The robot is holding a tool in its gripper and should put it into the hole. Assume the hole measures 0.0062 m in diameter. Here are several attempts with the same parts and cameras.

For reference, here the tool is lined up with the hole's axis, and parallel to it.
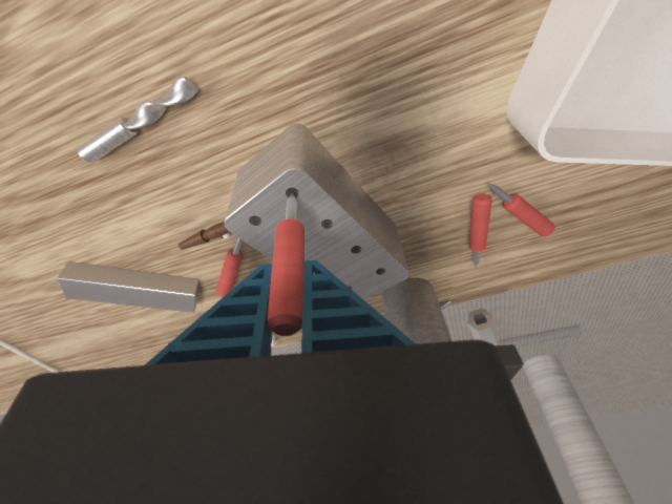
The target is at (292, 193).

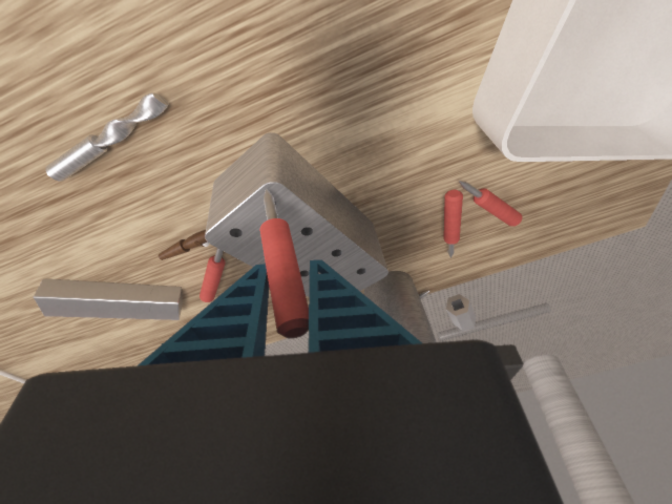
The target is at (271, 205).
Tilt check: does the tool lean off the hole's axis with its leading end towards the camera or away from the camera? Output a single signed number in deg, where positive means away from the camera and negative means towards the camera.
-2
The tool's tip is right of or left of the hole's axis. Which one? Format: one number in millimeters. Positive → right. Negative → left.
-1.9

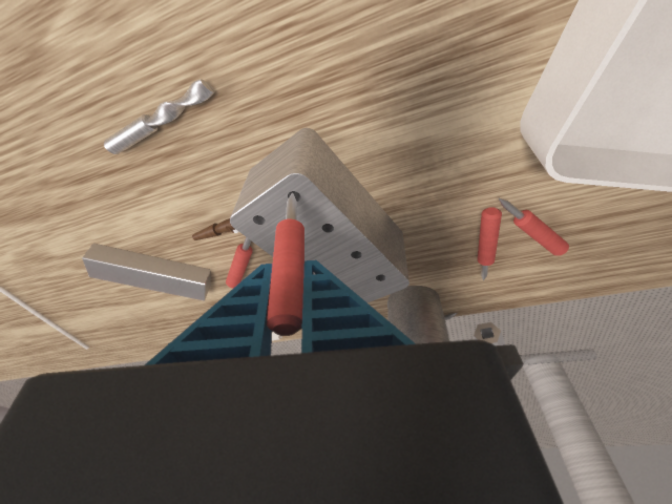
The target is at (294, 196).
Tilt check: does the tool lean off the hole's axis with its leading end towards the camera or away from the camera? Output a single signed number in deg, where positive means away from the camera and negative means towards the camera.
2
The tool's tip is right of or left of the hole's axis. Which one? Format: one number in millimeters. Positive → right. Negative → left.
-1.1

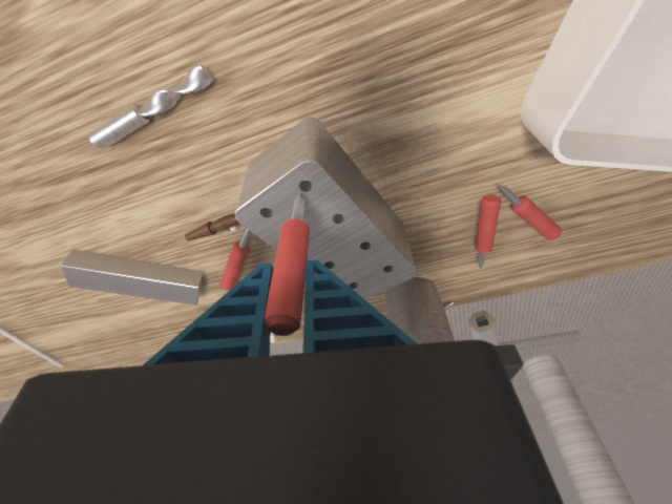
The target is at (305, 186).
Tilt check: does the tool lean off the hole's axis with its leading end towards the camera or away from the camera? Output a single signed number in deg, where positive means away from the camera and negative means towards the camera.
0
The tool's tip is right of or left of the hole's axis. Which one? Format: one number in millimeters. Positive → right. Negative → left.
-1.9

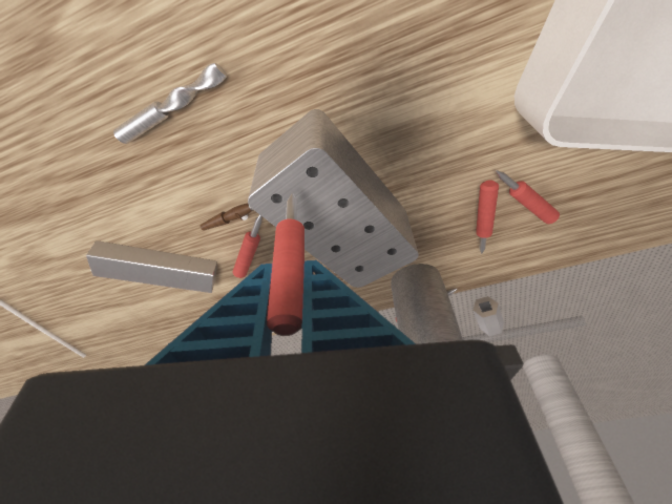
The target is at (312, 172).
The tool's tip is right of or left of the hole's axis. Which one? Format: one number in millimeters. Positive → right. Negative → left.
-8.8

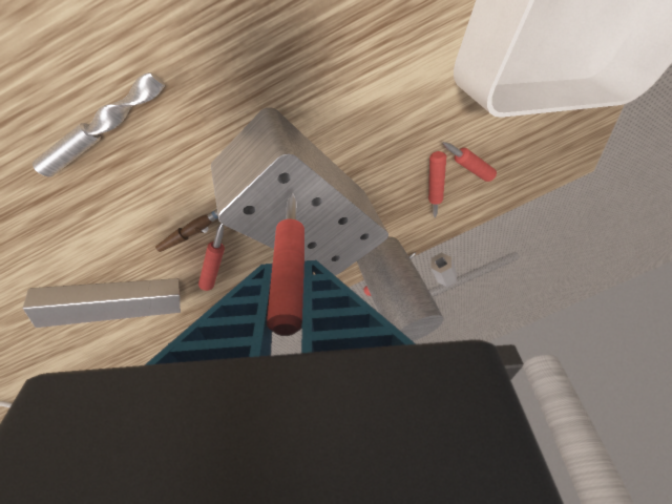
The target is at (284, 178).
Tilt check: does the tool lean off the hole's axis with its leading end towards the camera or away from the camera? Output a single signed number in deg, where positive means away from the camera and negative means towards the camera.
8
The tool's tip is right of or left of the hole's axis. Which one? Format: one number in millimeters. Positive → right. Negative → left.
1.2

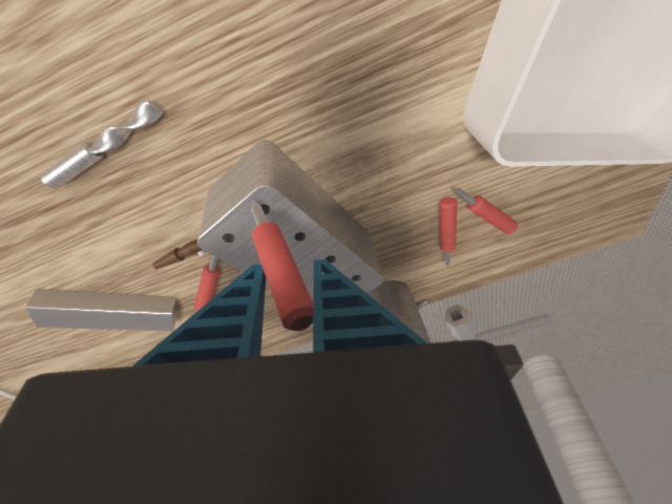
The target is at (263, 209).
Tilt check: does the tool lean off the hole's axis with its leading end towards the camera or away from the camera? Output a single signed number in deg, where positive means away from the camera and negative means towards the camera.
4
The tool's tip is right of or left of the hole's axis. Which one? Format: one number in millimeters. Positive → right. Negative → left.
-4.7

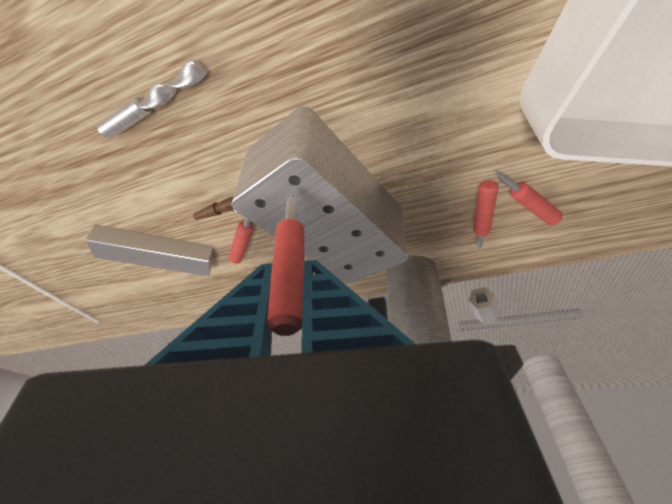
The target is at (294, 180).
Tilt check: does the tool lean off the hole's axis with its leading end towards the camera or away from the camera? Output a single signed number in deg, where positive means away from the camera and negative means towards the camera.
8
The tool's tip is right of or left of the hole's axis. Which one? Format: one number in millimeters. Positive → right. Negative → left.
-0.2
